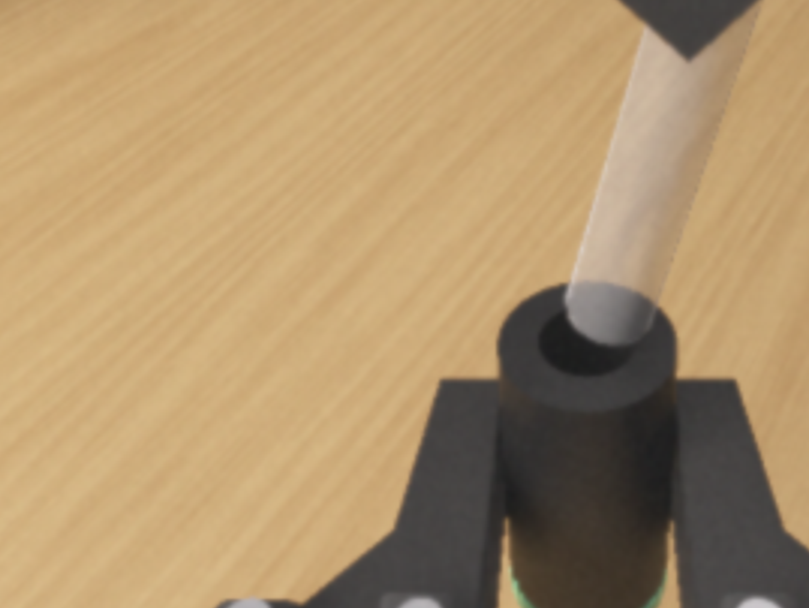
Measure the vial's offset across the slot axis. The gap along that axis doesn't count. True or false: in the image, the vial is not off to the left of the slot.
True
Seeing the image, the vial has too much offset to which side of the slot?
The right
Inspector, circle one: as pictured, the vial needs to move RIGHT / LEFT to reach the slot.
Left
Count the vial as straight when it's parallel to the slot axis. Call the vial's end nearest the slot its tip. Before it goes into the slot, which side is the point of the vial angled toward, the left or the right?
It's angled toward the left.
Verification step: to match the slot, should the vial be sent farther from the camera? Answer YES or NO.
NO
